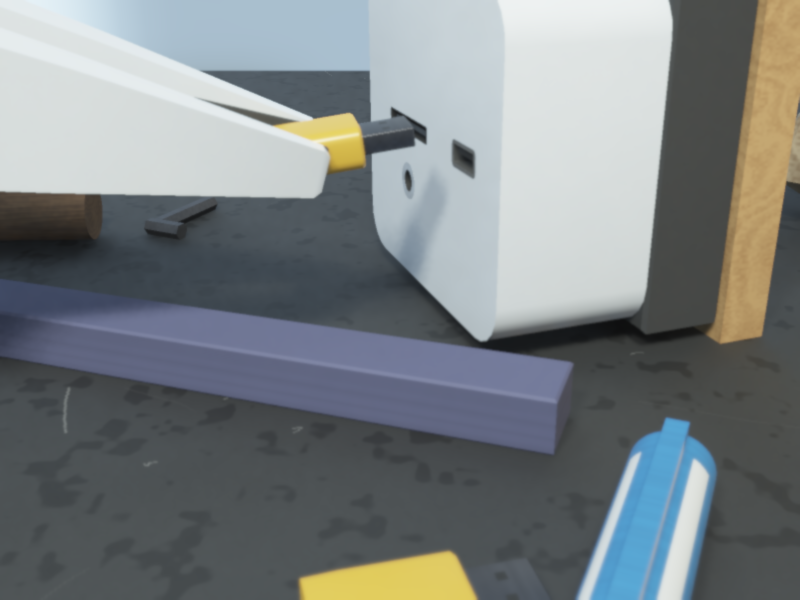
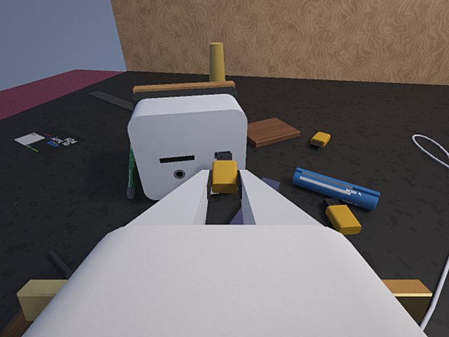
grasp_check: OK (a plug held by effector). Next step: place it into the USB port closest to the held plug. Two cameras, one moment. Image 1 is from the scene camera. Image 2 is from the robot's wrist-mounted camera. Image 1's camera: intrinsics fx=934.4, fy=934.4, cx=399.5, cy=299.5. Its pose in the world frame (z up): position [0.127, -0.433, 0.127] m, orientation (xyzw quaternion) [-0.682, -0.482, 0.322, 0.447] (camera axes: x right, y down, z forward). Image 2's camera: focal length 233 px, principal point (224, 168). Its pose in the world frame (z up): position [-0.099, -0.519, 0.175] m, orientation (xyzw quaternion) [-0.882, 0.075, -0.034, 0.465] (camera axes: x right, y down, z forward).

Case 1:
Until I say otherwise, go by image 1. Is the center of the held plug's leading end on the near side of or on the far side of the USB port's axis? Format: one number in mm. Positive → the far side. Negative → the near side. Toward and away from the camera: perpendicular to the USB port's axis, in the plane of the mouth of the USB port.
-1.5
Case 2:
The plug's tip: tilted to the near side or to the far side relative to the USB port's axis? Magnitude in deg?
near side, 11 degrees
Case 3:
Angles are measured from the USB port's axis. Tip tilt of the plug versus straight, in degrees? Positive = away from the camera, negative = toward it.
-11°
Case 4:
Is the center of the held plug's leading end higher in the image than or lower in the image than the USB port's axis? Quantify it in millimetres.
higher, 7.5 mm
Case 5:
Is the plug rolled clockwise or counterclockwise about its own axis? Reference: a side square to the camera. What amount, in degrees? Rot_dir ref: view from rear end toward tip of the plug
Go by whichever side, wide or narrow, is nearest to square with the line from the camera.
clockwise, 15 degrees
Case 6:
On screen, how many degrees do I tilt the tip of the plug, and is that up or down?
4°, down
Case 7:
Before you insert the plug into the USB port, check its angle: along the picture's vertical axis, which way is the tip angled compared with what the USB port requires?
Up
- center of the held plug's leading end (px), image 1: (410, 130)
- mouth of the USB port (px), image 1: (463, 158)
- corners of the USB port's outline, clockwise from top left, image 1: (453, 142), (474, 154), (473, 175), (453, 162)
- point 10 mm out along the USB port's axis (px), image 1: (423, 162)
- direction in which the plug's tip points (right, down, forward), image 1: [0.98, -0.19, 0.10]
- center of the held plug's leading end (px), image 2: (224, 155)
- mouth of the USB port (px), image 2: (222, 154)
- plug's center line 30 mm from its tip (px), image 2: (224, 181)
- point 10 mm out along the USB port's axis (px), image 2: (224, 161)
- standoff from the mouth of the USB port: 13.2 mm
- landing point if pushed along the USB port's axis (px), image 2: (221, 147)
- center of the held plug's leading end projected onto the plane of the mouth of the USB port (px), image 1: (463, 126)
